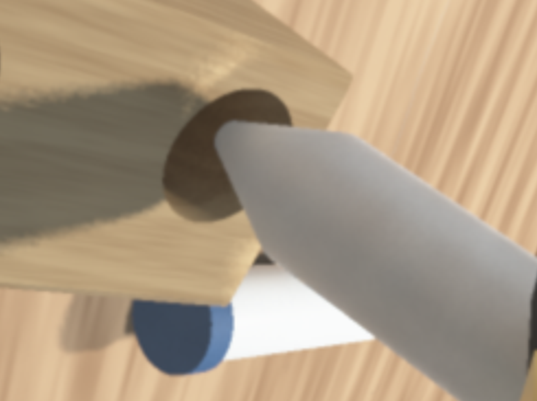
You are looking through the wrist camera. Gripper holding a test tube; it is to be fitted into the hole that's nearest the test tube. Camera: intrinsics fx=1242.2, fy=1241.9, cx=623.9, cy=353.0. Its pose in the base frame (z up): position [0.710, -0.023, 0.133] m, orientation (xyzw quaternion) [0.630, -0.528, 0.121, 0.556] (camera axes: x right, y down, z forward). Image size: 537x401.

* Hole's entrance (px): x=230, y=157
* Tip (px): x=229, y=137
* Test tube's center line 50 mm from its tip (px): x=497, y=328
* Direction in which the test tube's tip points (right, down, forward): [-0.77, -0.53, 0.37]

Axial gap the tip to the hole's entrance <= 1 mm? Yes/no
Yes
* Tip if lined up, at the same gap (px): x=231, y=158
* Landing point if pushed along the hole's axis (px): x=228, y=136

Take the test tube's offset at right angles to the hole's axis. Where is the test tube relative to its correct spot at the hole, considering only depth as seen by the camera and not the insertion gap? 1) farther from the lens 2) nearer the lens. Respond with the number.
2

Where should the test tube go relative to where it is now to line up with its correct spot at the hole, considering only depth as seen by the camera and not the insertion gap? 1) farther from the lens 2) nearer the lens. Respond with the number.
1

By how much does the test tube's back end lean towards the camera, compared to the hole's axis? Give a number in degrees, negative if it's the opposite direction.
1.3

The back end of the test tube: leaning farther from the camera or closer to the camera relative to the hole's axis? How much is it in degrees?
Closer, 1.3°

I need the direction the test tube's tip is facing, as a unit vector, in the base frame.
[-0.05, 0.01, -1.00]

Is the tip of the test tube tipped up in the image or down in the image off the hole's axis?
Down

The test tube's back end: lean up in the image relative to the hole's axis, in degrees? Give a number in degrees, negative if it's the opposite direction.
2.9

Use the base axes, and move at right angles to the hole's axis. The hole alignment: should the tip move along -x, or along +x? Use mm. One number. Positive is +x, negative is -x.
-3
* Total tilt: 3.1°
